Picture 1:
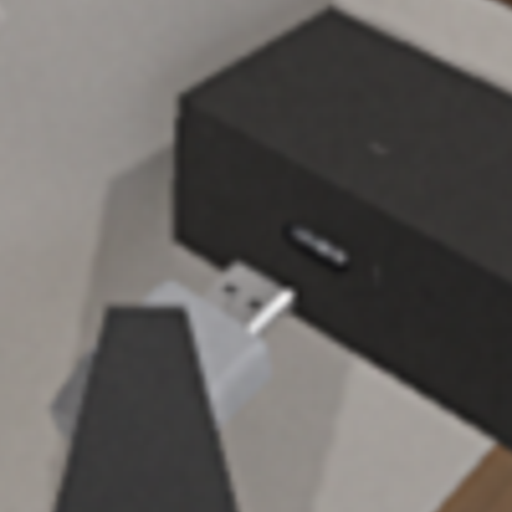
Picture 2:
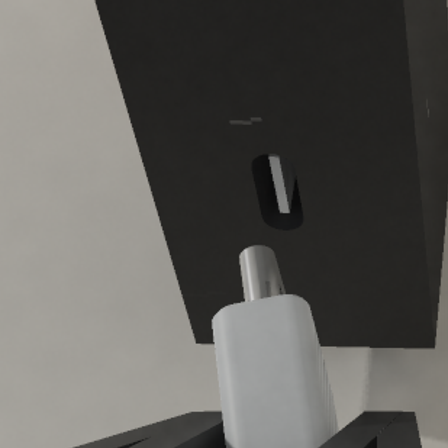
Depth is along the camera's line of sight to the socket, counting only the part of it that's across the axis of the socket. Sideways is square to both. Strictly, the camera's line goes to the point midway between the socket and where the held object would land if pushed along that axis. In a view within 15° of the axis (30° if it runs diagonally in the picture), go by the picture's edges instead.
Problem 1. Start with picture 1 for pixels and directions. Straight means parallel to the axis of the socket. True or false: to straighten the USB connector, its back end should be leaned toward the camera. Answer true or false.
true
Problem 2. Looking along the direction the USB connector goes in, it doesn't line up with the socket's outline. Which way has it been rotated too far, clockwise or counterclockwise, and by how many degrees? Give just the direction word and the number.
counterclockwise 2
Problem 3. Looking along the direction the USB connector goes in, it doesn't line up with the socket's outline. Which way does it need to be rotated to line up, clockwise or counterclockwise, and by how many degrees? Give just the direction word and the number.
clockwise 2
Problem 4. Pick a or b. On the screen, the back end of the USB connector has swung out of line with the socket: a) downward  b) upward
a
